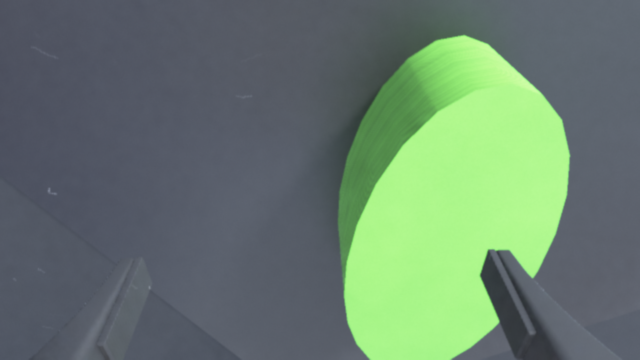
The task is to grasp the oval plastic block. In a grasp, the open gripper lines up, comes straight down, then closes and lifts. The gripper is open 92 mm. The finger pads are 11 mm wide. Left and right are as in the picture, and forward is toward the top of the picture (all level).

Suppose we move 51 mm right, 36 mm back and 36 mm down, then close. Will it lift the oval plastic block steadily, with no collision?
Yes

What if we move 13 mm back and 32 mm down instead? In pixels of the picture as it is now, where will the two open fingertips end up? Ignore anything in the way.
(185, 225) and (443, 220)

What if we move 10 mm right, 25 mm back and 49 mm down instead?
(225, 219) and (451, 214)

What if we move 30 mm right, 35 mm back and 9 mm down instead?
(268, 318) and (535, 311)

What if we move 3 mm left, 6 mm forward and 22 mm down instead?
(157, 201) and (454, 195)

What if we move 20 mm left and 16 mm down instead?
(97, 230) and (399, 223)
